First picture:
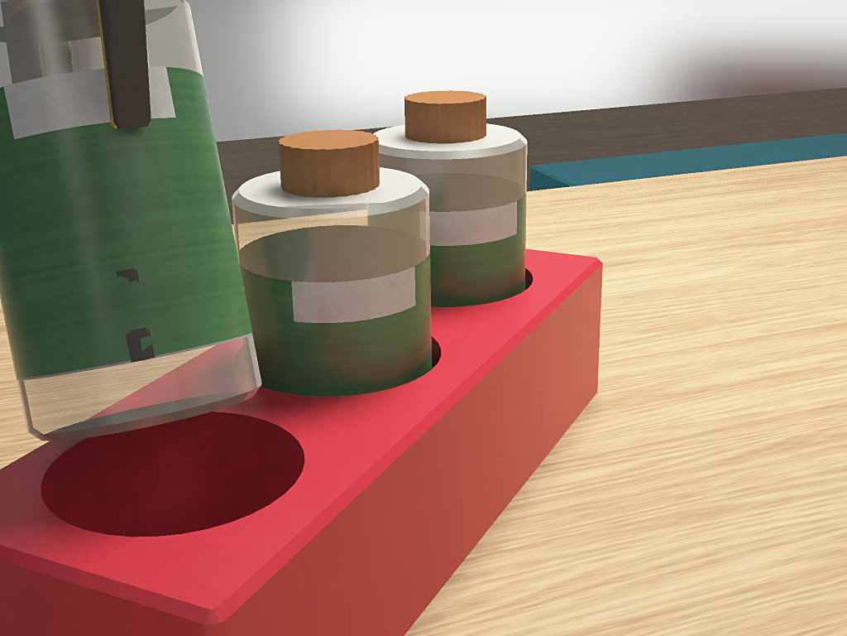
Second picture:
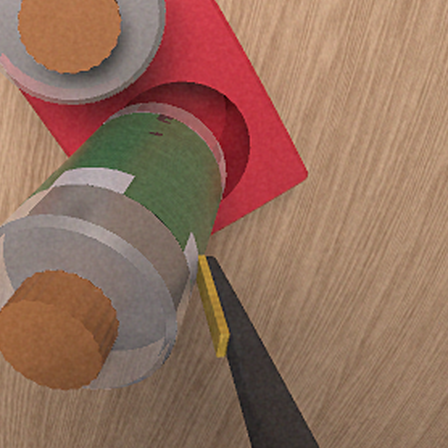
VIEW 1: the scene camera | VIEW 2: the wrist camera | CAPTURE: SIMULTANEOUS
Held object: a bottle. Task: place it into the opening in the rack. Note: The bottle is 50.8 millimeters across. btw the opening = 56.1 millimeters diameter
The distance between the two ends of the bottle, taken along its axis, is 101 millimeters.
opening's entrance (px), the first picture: (175, 467)
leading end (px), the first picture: (149, 415)
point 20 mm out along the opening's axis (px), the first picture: (166, 383)
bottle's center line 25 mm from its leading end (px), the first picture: (127, 303)
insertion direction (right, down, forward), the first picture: [0.02, 0.94, 0.34]
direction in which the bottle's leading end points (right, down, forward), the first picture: [0.18, 0.98, 0.05]
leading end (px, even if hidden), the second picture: (157, 168)
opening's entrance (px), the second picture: (178, 152)
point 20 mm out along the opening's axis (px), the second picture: (187, 175)
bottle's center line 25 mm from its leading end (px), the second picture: (139, 197)
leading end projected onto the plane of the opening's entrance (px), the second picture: (154, 157)
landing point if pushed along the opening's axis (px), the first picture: (153, 453)

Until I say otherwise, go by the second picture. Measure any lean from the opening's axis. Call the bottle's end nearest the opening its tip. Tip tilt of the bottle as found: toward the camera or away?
As found, the tip is tilted 7° away from the camera.

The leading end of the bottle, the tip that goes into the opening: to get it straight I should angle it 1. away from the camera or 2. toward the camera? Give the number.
2

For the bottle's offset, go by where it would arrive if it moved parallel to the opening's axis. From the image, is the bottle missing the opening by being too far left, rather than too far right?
Yes

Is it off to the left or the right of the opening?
left

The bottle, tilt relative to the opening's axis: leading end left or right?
right

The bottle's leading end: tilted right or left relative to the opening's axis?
right

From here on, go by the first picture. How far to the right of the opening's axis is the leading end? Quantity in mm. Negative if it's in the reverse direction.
-4.3
